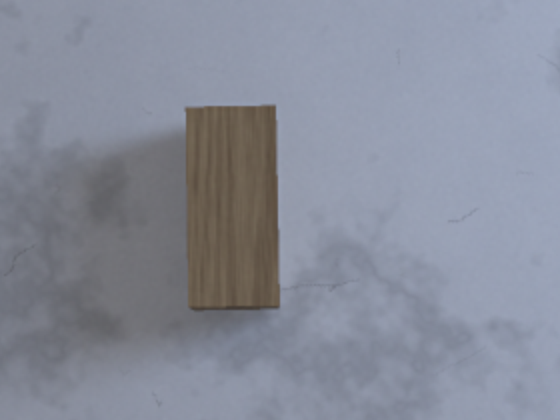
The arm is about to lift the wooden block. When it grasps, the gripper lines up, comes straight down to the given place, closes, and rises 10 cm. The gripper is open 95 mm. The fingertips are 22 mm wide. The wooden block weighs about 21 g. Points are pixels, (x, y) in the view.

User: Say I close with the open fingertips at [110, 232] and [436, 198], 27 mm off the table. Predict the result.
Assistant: The fingers miss it, and close on air.
